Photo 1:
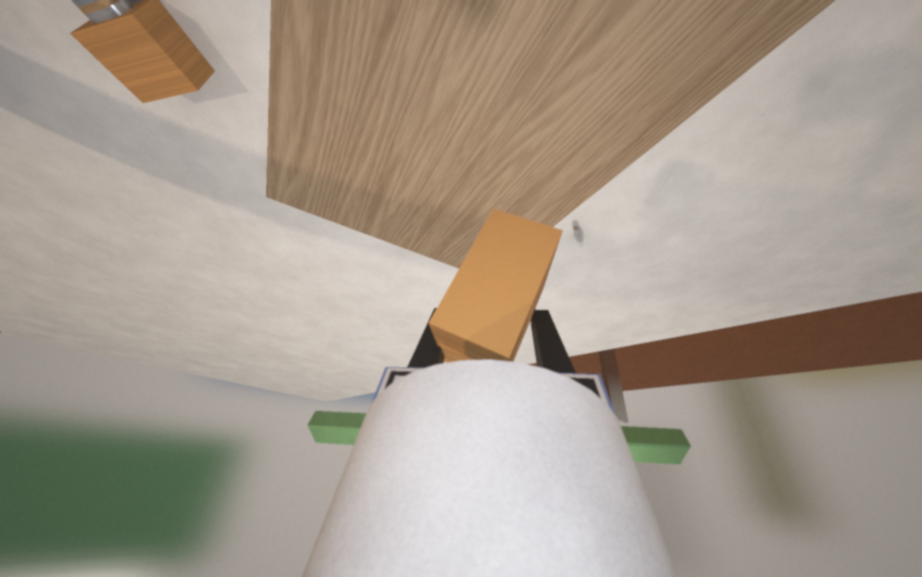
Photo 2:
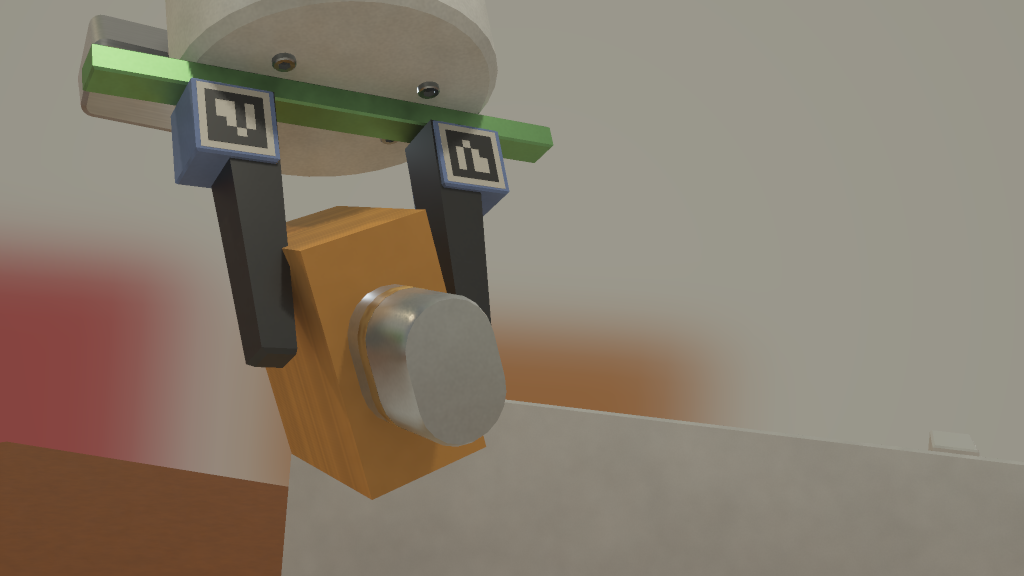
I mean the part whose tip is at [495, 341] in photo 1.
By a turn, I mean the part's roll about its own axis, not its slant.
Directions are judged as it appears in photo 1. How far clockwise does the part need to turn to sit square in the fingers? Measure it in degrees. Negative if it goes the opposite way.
-23
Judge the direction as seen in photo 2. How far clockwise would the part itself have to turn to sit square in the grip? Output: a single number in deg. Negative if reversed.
+23
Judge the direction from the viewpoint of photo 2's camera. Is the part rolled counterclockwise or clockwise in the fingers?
counterclockwise
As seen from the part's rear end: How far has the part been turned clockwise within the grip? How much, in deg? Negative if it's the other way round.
+23
